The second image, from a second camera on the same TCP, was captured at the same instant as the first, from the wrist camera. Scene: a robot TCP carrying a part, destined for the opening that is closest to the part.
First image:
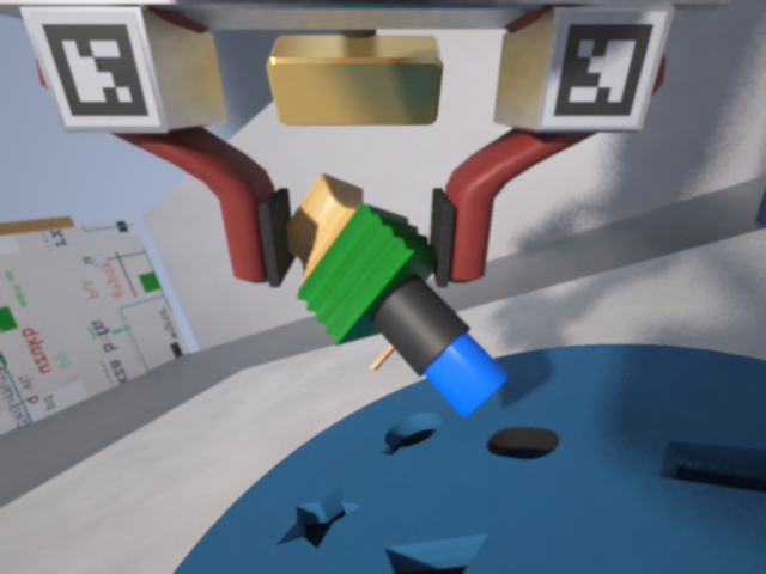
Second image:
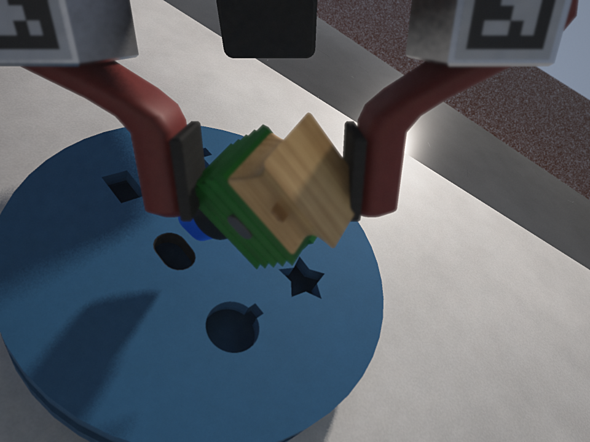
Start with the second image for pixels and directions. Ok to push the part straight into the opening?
Not yet. Swing the part's upper end 21° left and 25° farther from the camera, pivoting on its tip. Twist it 23° clockwise, as seen from its upper end. Move the part 3.7 mm left and 2.7 mm closer to the camera. Then push it straight in.
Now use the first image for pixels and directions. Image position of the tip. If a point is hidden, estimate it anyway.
(486, 397)
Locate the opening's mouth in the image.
(521, 441)
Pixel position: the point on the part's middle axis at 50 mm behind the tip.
(329, 228)
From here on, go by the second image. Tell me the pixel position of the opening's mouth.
(174, 250)
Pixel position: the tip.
(195, 222)
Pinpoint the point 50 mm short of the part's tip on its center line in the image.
(307, 184)
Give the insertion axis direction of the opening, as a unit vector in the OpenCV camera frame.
[-0.36, 0.63, 0.69]
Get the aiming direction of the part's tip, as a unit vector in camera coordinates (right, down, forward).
[-0.64, 0.16, 0.75]
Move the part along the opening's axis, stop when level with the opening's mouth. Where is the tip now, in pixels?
(188, 246)
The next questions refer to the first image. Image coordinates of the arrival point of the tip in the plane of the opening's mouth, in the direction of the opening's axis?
(507, 455)
